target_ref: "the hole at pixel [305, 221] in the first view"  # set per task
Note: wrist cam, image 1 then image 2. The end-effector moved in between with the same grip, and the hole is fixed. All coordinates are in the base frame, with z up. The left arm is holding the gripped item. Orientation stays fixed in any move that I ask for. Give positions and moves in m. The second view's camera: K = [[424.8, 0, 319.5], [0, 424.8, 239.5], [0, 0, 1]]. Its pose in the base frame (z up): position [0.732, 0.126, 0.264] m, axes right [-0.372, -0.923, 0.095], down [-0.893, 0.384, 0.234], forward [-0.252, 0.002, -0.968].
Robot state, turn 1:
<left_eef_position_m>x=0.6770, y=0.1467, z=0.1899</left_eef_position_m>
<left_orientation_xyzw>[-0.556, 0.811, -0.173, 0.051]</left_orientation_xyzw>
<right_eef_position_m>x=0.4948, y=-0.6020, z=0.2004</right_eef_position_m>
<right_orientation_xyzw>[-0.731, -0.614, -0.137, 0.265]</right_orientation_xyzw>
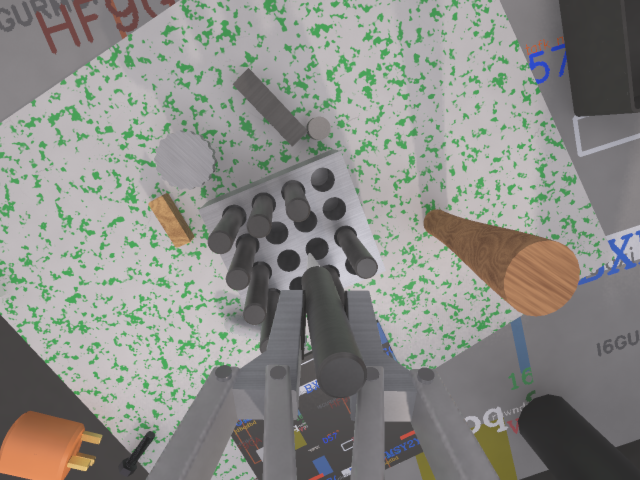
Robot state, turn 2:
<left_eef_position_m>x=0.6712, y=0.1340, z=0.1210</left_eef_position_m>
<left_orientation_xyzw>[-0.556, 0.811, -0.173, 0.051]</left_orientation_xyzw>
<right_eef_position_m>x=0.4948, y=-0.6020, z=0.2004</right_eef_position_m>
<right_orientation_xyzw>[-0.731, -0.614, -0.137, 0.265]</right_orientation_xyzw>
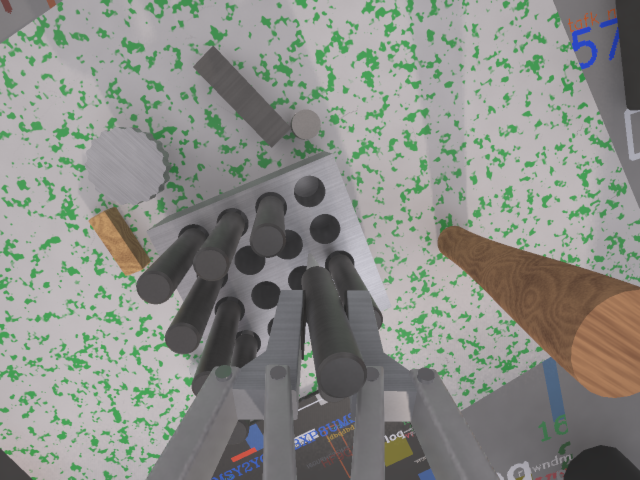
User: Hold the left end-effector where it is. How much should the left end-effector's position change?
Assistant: x=0.0000, y=0.0000, z=0.0000

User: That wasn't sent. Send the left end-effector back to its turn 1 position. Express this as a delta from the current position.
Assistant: x=0.0058, y=0.0127, z=0.0689
